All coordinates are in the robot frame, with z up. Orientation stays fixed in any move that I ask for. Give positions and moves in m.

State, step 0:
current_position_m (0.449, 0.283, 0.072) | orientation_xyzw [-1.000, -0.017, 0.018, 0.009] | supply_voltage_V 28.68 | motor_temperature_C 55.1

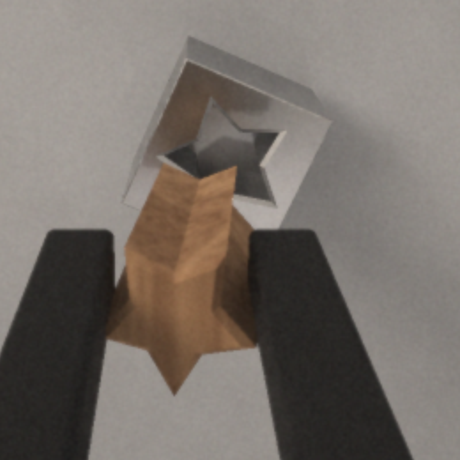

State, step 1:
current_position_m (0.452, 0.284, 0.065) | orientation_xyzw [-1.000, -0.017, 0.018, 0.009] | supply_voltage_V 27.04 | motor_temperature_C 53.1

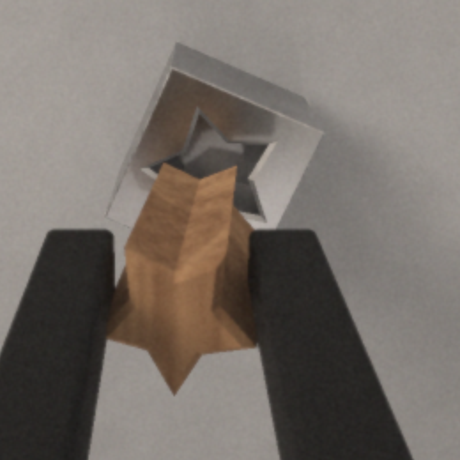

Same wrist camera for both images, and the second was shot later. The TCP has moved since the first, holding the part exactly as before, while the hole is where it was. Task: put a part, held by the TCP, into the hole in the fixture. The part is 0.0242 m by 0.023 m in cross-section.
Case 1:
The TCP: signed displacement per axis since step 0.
(0.003, 0.001, -0.007)
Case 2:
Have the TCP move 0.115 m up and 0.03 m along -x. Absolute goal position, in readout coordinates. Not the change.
(0.422, 0.284, 0.180)
